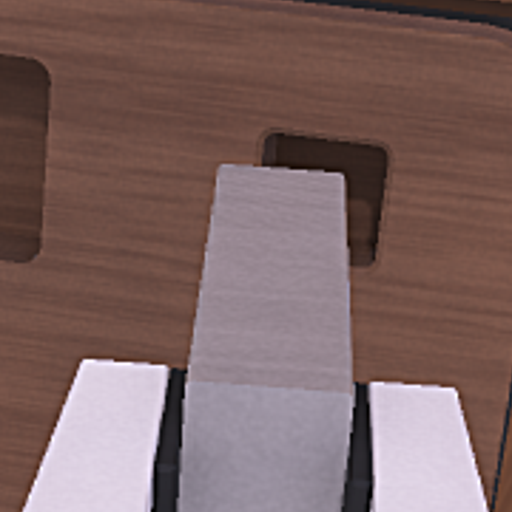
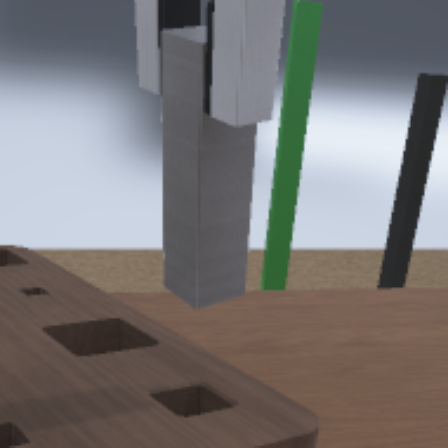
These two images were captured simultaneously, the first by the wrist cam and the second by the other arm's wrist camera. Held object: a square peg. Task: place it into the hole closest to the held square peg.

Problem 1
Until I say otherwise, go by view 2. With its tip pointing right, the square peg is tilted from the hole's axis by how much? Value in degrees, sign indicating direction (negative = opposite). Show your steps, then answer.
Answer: Tip at (204, 289)
30 mm back along its center line: (207, 169)
If it were straight, that would be at (213, 163)
The difference has a component of 5.6 px left
At about 4.29 px/mm, that's 5.6 / 4.29 = 1.3 mm
Its tail end leans asin(1.3 / 30) = 2° that way, so its tip points right
=> 2
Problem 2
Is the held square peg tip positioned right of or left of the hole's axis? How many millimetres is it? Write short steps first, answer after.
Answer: Tip at (204, 289), hole at (192, 397)
Gap along the axis ≈ 28.8 mm
Pushed straight in, it lands at (195, 393)
Its miss has a component of 3.5 px right
Scale that way ≈ 3.66 px/mm
Offset = 3.5 / 3.66 = 1.0 mm
=> 1.0 mm right
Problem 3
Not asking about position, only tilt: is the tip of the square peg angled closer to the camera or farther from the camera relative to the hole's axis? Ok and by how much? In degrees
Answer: 12° farther
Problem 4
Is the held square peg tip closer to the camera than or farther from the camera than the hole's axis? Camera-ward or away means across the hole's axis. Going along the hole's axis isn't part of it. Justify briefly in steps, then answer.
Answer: View 2: tip at (204, 289), hole at (192, 397)
View 1: tip at (277, 227), hole at (319, 202)
Let g be the gap along the axis, d the offset away from view 2's camera, and s the offset to the right in view 2
s ≈ 0.9 mm
In view 2 it looks 27.7 mm out along the axis: 0.92 g + 0.4 d = 27.7
In view 1 it looks -2.9 mm across the axis (right is positive): -0.98 d + 0.21 s = -2.9
Solving: g = 28.7 mm, d = 3.2 mm
=> Farther
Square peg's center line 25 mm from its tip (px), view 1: (272, 313)
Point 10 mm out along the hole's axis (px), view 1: (310, 217)
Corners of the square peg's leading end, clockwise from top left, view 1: (218, 163), (345, 173), (333, 288), (210, 279)
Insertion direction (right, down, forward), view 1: [0.16, -0.33, 0.93]
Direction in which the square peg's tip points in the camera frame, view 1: [0.04, -0.48, 0.88]
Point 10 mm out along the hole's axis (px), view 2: (194, 363)
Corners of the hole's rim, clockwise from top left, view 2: (147, 391), (201, 381), (237, 404), (182, 416)
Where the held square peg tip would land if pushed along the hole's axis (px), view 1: (306, 182)
